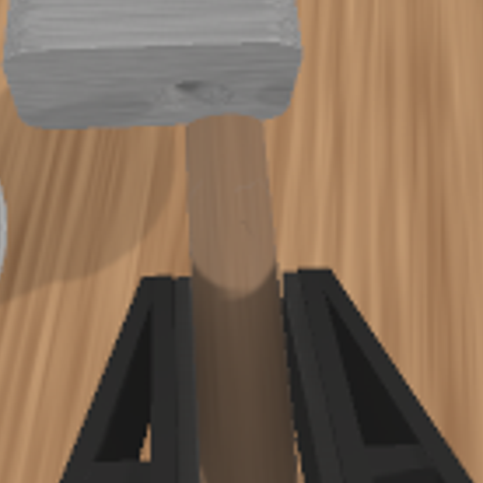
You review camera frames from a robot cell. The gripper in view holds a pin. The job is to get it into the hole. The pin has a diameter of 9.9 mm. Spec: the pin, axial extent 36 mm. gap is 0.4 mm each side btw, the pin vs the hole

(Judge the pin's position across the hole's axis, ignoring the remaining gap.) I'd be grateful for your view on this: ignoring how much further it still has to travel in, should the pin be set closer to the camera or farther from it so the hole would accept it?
farther
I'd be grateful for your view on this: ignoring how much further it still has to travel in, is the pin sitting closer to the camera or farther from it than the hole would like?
closer
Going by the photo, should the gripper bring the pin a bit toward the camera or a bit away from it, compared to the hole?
A bit away from the camera, 4.9 mm.
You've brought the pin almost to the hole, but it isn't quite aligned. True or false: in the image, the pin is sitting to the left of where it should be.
False
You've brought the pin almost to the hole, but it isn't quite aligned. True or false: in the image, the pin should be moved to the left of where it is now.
True
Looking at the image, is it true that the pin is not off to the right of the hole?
No
